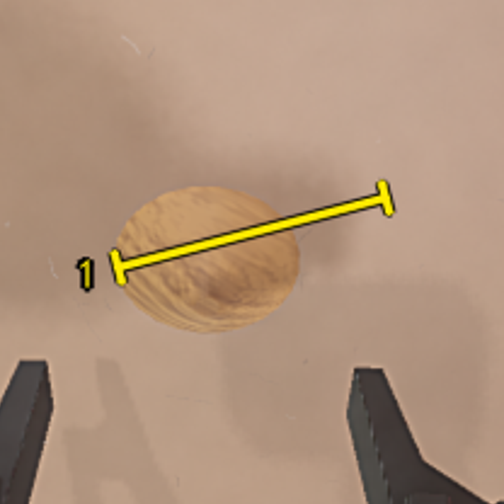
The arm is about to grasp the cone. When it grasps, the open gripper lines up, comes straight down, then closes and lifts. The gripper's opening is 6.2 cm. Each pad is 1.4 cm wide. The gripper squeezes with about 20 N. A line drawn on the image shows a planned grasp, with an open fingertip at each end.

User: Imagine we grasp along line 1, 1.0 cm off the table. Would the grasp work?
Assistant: No
